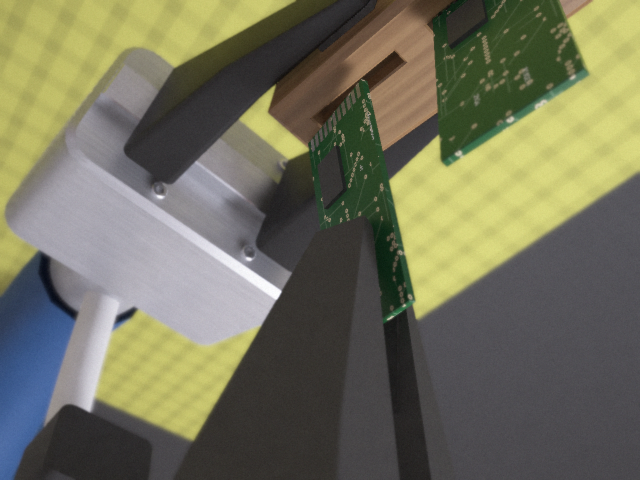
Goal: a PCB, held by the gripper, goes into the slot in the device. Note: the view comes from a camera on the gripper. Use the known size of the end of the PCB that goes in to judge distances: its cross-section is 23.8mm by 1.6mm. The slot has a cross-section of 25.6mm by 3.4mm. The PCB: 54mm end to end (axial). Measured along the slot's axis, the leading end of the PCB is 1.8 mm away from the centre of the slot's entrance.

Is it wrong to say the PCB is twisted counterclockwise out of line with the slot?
No

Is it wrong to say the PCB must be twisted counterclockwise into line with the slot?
Yes

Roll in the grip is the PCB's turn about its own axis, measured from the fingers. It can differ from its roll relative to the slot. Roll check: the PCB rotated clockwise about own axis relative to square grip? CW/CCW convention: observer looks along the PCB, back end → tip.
no

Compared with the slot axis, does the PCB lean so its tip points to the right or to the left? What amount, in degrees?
15° left

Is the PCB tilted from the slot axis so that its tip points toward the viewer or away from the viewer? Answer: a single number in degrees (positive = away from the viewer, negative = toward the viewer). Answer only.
-15

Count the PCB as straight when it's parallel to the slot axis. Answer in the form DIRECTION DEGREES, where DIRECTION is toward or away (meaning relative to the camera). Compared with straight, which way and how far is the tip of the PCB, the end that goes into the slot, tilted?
toward 15

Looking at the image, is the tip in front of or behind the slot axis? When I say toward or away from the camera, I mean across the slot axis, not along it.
behind

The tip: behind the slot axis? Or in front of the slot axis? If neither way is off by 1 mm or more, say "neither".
behind
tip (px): [335, 113]
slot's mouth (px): [356, 91]
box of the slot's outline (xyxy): [312, 51, 404, 127]
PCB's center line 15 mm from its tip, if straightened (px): [329, 151]
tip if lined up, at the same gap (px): [355, 95]
